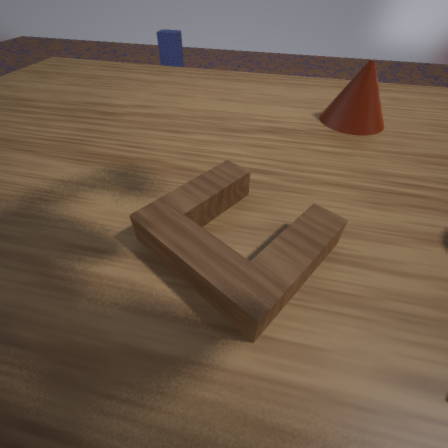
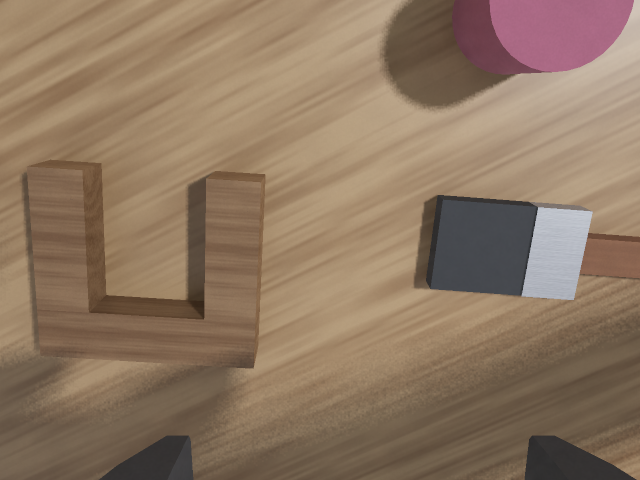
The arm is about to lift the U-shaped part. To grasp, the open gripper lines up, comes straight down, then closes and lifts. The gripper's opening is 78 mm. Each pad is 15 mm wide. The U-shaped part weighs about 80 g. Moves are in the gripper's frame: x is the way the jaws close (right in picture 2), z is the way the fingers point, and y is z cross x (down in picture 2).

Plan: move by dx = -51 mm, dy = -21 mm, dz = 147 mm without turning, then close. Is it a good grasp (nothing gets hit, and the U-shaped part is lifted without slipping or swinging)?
Yes.

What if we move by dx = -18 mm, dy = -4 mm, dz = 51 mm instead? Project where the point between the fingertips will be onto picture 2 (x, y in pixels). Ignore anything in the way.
(291, 348)

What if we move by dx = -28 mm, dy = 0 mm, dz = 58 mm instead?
(263, 348)
